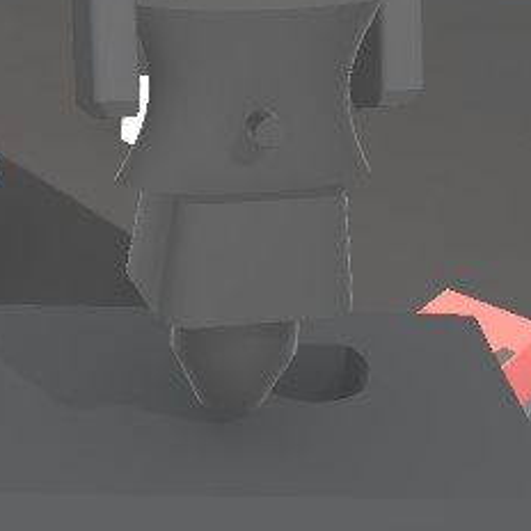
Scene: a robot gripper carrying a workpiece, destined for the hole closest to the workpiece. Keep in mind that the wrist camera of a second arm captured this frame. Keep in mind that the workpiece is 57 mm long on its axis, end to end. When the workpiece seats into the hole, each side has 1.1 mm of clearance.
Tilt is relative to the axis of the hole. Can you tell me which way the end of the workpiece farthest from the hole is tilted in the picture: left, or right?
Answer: Left

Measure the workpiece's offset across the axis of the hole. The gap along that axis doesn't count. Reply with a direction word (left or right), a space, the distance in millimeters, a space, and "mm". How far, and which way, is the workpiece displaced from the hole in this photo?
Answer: left 9.9 mm

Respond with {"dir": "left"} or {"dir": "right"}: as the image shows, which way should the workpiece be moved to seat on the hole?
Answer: {"dir": "right"}

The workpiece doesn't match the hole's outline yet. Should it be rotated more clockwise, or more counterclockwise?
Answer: It should be rotated more clockwise.

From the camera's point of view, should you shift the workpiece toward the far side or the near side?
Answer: The far side

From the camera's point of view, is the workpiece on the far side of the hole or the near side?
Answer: The near side

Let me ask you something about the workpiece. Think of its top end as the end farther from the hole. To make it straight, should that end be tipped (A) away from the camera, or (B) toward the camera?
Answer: B

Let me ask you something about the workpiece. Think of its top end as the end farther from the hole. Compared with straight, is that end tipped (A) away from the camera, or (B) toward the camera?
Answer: A

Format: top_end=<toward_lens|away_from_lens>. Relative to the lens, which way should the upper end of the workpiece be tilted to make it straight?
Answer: top_end=toward_lens
